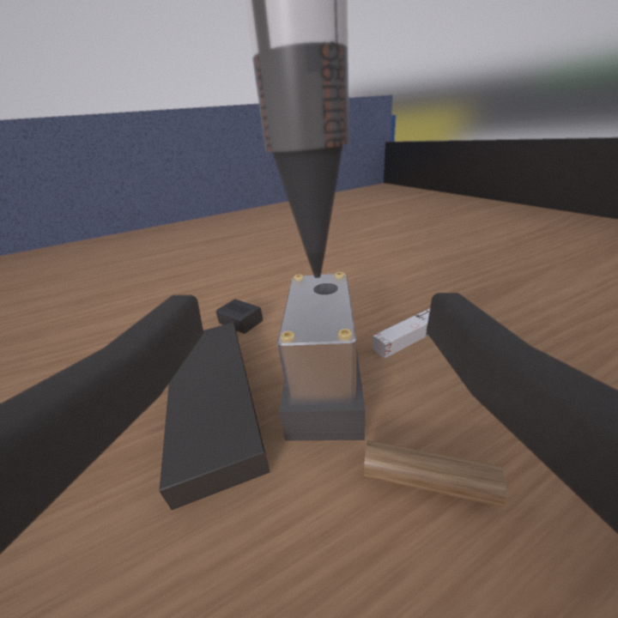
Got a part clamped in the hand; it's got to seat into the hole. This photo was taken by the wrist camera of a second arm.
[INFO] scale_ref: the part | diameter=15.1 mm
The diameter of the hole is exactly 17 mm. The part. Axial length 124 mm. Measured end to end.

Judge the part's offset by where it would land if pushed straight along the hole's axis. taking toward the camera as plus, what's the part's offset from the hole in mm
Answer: +114.7 mm
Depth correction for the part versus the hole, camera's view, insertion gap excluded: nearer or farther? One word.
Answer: farther
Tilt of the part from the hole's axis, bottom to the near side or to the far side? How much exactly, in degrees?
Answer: 0.0 deg
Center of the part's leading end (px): (317,276)
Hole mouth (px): (325,288)
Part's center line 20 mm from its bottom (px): (310,182)
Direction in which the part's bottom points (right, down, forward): [0.09, 0.85, 0.52]
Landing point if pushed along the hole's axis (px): (330,446)
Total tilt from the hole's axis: 0.0 deg
